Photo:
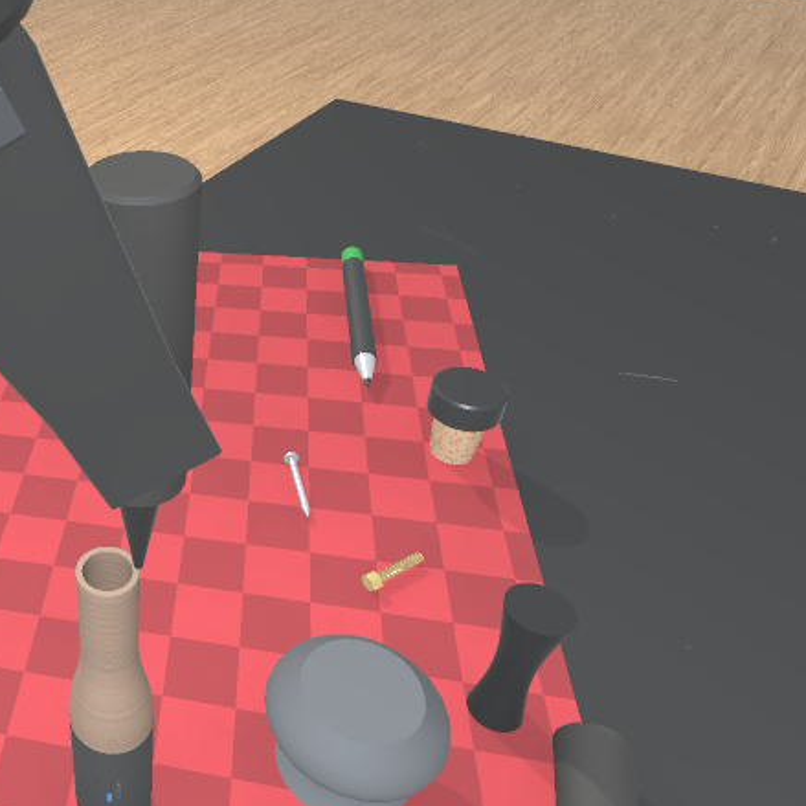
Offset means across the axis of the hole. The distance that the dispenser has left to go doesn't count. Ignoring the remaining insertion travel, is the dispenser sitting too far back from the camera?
Yes.

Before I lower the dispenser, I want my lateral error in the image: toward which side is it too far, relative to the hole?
The right.

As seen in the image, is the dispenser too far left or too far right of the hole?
Too far right
